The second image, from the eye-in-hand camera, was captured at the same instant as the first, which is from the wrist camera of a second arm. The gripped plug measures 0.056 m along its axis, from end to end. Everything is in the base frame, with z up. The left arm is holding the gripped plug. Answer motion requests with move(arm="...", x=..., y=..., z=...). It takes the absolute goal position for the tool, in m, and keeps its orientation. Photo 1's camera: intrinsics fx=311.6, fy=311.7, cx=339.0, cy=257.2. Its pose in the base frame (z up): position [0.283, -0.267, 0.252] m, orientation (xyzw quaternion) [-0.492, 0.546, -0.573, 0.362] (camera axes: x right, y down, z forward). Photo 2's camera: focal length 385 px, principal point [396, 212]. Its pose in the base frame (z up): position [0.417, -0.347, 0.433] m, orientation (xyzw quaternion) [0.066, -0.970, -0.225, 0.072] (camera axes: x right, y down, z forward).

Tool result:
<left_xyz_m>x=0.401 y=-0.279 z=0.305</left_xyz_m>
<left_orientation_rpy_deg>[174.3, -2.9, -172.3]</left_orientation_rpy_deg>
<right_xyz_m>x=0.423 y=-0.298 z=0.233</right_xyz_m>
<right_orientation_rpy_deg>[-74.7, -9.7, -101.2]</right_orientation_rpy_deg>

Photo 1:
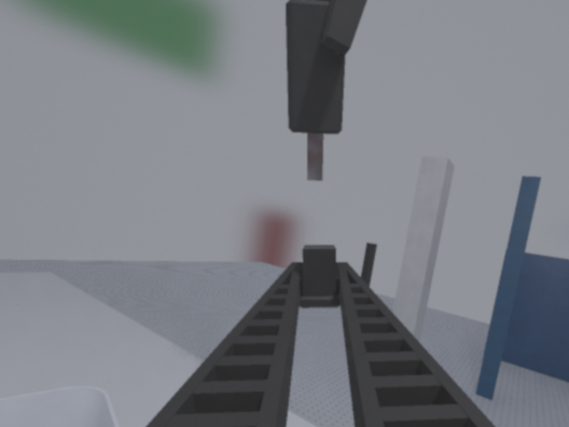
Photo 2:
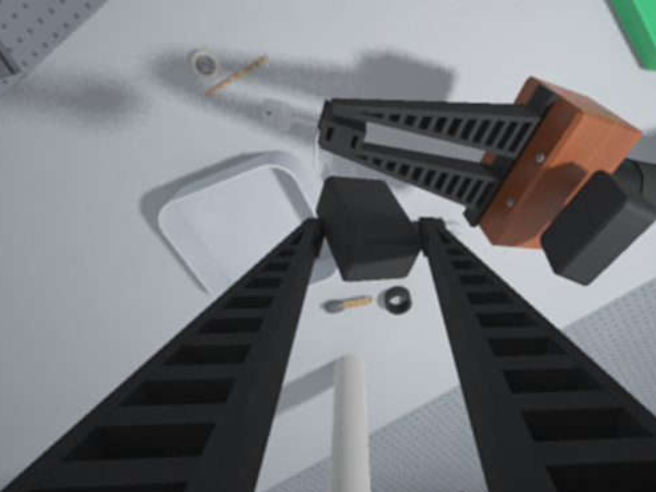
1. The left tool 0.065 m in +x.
move(arm="left", x=0.466, y=-0.279, z=0.305)
